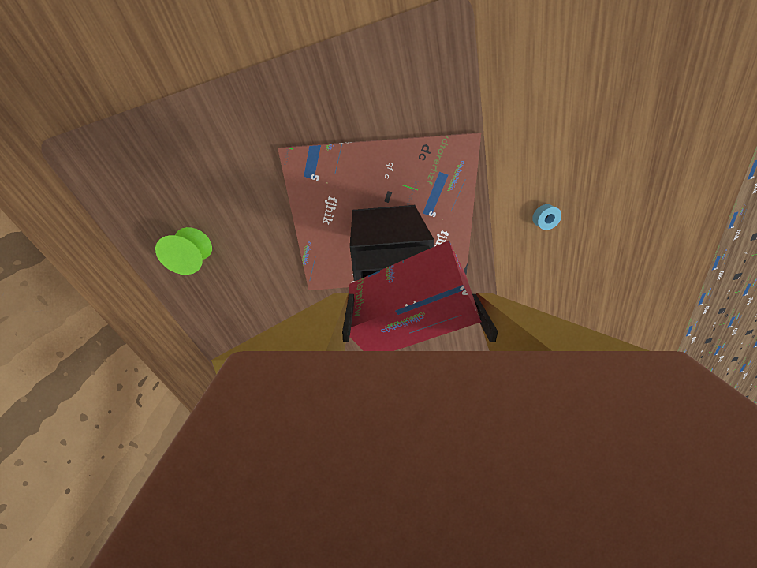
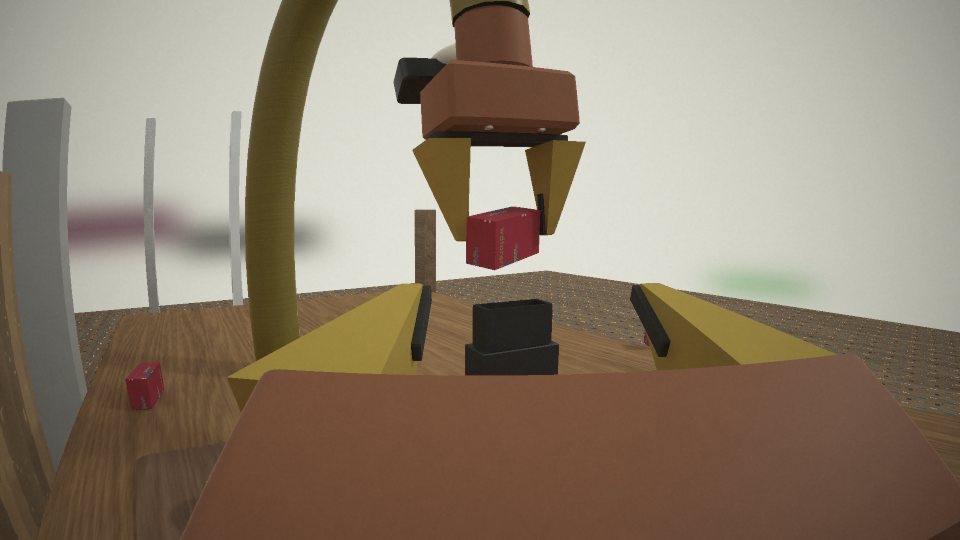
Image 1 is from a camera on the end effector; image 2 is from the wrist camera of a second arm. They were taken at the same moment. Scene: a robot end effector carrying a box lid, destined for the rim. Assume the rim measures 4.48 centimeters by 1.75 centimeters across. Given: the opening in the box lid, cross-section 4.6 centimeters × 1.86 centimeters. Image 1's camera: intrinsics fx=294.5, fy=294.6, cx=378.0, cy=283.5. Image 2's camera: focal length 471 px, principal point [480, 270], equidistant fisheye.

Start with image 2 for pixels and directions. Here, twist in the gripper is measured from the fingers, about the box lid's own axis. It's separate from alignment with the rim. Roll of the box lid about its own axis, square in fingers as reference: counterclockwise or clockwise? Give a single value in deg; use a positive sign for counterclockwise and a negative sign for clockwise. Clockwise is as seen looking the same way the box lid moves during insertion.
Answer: 30

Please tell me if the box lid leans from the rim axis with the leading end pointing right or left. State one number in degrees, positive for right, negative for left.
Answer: -1

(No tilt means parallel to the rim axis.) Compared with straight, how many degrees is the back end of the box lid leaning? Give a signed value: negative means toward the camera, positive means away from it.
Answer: -10°

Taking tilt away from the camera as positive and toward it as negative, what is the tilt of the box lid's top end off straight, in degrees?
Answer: -10°

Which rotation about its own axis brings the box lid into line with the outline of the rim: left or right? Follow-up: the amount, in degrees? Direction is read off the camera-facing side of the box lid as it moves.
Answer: left, 26°

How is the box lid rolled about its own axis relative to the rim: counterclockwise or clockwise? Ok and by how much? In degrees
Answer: counterclockwise, 26°

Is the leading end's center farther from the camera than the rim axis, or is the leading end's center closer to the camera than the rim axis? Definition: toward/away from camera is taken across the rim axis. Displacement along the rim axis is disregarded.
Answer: farther
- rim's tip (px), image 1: [397, 280]
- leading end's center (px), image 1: [406, 279]
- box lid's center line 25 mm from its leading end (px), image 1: [410, 320]
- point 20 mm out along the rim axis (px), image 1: [401, 301]
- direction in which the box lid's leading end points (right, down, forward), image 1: [0.01, -0.65, 0.76]
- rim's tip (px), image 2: [513, 304]
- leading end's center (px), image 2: [504, 258]
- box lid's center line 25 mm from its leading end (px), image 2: [505, 218]
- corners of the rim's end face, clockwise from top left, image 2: [472, 304], [536, 298], [552, 303], [486, 310]
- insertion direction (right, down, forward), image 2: [-0.01, 0.99, 0.12]
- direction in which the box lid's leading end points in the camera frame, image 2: [-0.01, 0.95, 0.30]
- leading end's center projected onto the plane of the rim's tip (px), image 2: [503, 299]
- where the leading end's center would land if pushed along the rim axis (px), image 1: [400, 255]
